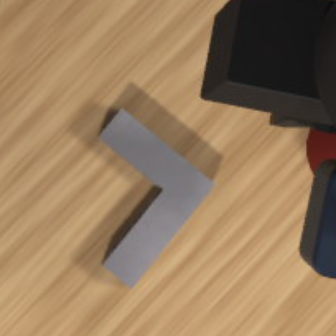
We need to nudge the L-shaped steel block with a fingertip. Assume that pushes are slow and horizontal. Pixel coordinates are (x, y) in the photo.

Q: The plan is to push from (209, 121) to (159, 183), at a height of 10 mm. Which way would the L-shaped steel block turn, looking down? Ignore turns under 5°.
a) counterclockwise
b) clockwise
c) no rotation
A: c
